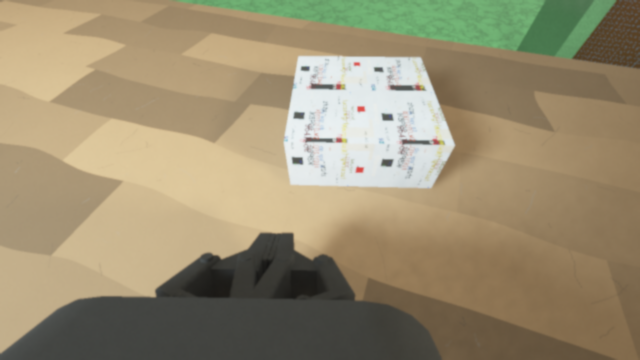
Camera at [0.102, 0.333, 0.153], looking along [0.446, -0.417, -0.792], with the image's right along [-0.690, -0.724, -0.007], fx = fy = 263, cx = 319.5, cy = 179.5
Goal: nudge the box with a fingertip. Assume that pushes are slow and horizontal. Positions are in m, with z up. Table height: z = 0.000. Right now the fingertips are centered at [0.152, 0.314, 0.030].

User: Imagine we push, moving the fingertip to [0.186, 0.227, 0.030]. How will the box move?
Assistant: It slides along with almost no turn.

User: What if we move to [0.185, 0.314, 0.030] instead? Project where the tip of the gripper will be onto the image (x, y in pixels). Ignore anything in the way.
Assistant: [240, 211]
